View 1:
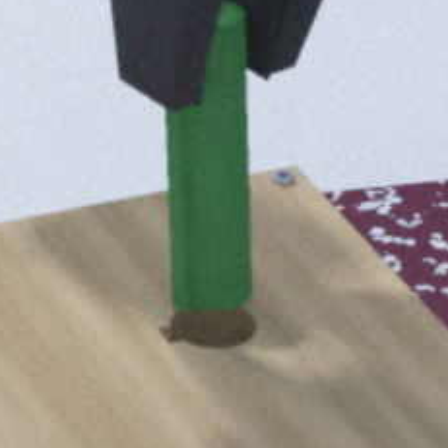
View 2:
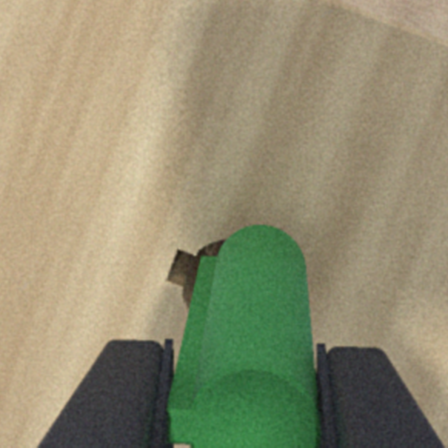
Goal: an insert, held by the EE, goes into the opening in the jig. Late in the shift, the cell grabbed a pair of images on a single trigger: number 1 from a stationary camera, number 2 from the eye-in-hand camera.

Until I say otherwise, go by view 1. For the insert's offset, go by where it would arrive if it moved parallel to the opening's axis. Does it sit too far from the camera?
Yes.

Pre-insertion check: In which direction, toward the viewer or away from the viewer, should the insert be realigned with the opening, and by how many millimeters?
Toward the viewer, 6.2 mm

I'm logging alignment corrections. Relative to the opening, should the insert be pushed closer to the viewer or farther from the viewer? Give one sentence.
It should be pushed closer to the viewer.

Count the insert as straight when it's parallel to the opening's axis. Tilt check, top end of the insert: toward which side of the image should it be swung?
Right

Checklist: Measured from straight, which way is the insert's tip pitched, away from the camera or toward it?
The tip is pitched 6° toward the camera.

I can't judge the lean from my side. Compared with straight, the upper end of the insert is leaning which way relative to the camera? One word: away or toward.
away

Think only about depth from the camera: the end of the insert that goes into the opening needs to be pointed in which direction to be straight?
Away from the camera

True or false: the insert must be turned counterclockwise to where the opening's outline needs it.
False
